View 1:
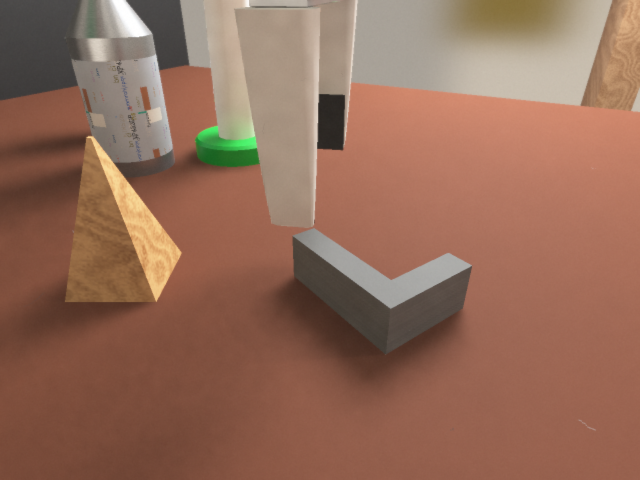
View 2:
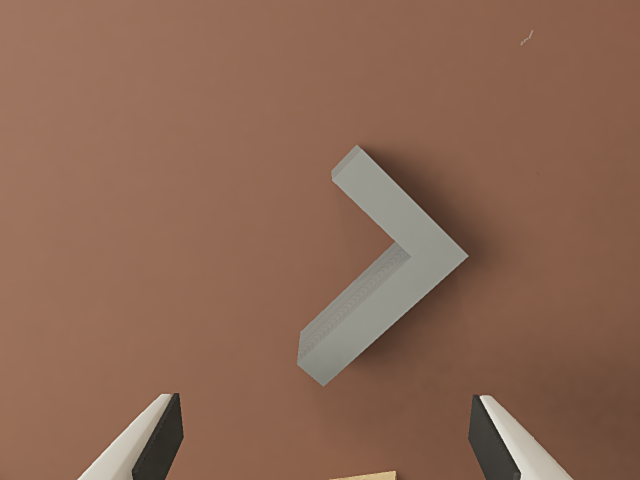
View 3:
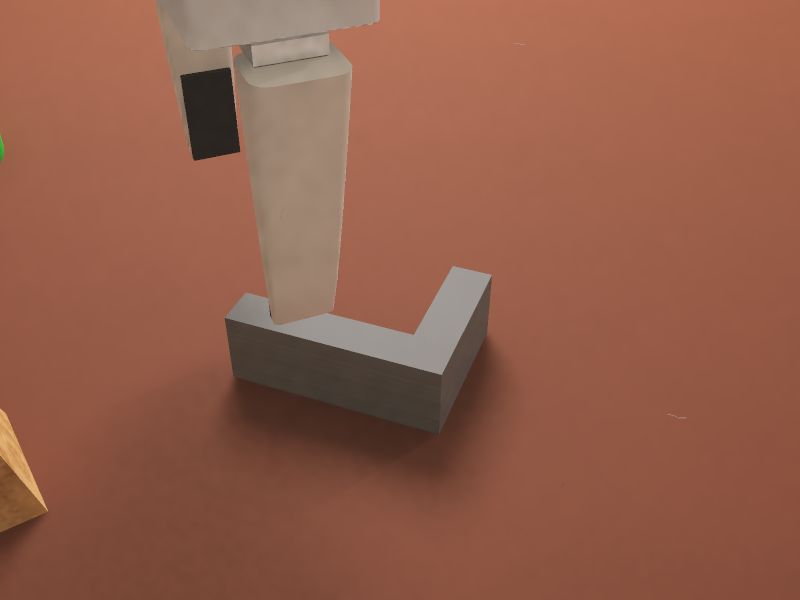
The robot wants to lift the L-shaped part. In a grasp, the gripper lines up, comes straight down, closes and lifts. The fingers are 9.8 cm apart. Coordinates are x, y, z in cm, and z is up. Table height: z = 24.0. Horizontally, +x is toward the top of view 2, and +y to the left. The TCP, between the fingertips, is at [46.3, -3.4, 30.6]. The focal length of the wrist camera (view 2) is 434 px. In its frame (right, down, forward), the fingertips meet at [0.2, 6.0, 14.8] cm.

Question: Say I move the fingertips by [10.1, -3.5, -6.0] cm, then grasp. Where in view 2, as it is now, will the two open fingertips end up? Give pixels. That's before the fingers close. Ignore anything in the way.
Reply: [292, 108] and [532, 107]

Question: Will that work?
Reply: No

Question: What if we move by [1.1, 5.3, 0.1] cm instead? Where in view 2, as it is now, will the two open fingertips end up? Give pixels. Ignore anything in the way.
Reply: [19, 388] and [313, 390]

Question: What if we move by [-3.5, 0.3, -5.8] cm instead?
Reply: [219, 397] and [418, 398]

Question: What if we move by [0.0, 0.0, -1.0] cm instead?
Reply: [191, 396] and [460, 397]

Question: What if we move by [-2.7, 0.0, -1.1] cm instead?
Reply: [197, 456] and [454, 458]

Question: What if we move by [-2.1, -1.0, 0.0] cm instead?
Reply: [215, 465] and [493, 467]

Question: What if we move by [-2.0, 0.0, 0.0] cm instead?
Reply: [186, 462] and [464, 464]

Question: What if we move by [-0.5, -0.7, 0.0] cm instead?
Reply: [202, 427] and [487, 429]
